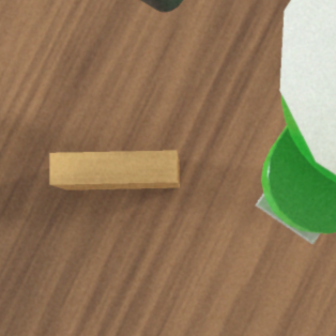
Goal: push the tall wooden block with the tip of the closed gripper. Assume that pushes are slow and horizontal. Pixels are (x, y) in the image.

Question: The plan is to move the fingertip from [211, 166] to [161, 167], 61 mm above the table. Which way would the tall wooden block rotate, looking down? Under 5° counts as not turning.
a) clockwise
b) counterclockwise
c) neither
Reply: c
